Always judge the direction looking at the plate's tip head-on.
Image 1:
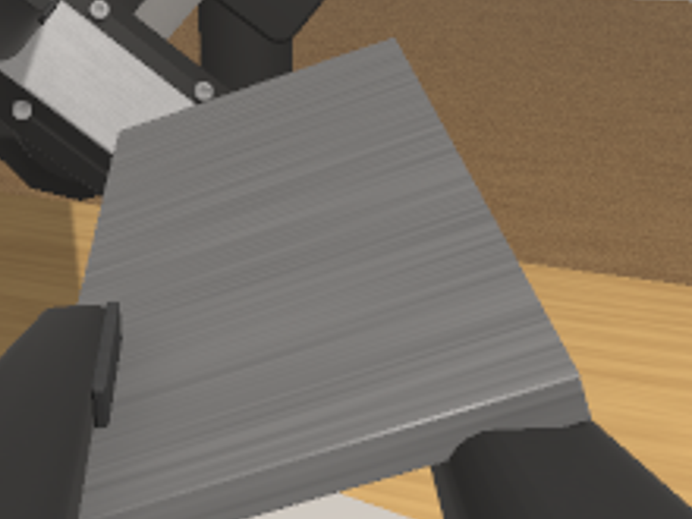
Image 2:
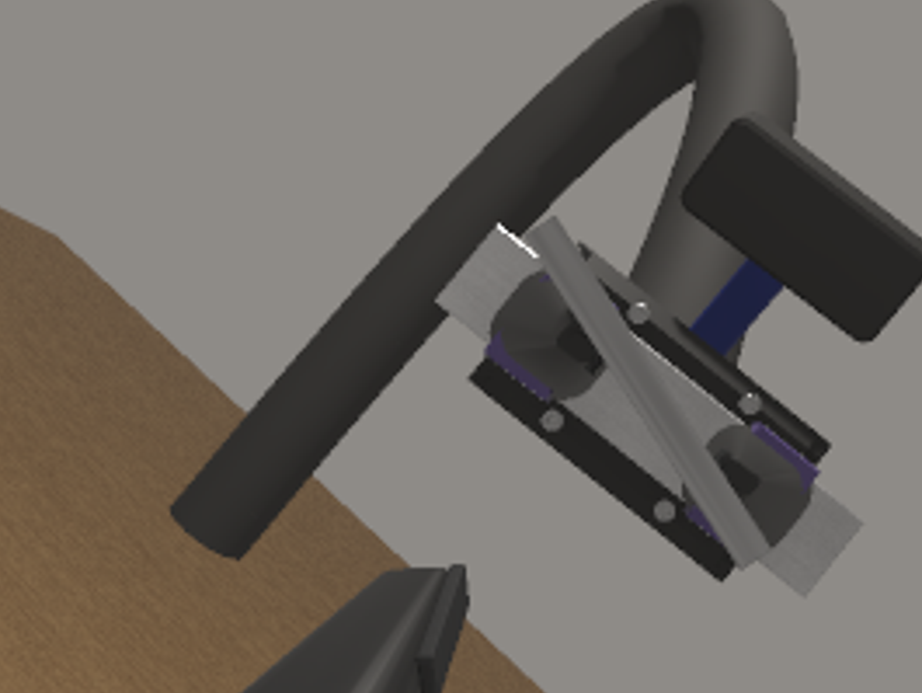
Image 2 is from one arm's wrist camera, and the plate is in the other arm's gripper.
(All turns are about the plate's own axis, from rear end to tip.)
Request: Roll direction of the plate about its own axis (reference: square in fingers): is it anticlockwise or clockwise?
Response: clockwise
